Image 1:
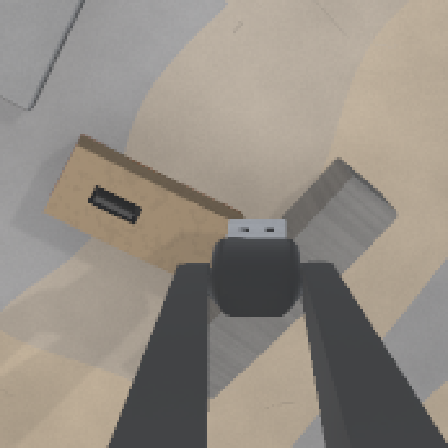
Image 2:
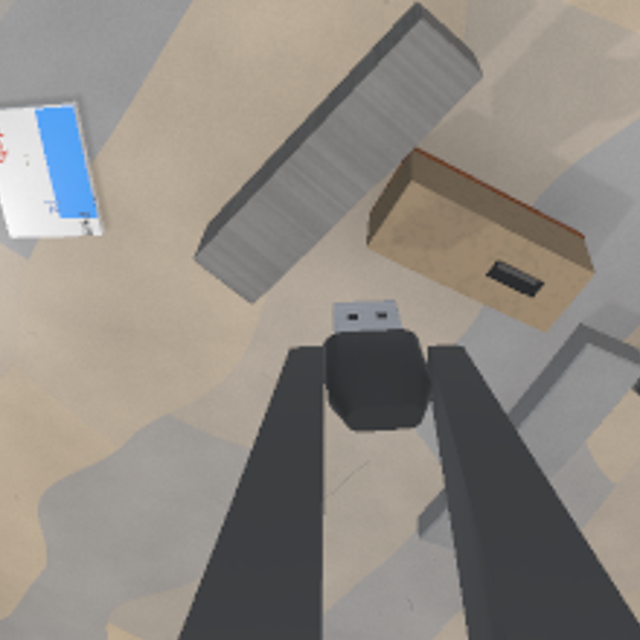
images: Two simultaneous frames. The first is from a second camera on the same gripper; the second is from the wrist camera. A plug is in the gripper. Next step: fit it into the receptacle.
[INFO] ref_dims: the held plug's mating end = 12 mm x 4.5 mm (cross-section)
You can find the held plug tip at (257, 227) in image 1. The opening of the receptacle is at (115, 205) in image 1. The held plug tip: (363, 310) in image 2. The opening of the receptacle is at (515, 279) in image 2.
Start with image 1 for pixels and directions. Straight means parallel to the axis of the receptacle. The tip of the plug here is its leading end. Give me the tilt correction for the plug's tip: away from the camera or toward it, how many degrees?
Away from the camera, 5°

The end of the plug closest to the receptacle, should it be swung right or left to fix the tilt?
It should be swung left.

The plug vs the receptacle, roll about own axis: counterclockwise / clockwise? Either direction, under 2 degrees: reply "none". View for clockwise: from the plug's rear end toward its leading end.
counterclockwise

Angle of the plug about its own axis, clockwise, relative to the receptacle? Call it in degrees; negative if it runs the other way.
-28

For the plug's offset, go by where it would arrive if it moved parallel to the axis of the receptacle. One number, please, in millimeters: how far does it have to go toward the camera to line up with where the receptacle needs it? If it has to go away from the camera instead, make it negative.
+6.1 mm

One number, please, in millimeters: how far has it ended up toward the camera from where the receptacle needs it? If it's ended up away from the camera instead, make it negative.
-6.1 mm
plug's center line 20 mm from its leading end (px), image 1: (255, 271)
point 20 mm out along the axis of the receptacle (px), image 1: (110, 232)
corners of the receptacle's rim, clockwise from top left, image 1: (95, 184), (143, 208), (134, 225), (87, 202)
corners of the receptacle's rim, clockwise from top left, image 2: (497, 259), (545, 282), (532, 298), (484, 275)
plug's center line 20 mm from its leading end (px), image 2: (376, 372)
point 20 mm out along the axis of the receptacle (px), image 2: (526, 341)
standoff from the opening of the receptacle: 14.2 mm
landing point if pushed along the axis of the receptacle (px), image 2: (367, 268)
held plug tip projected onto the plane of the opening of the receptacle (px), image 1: (247, 209)
